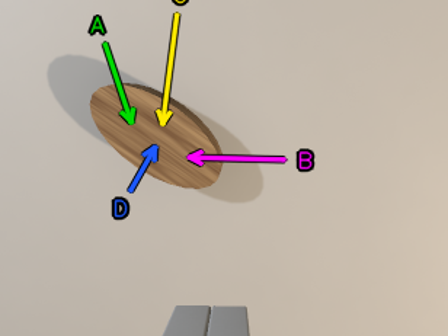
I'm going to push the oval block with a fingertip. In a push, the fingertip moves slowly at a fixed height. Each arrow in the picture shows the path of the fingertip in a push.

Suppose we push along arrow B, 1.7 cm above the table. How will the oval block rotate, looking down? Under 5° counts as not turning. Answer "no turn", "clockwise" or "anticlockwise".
clockwise
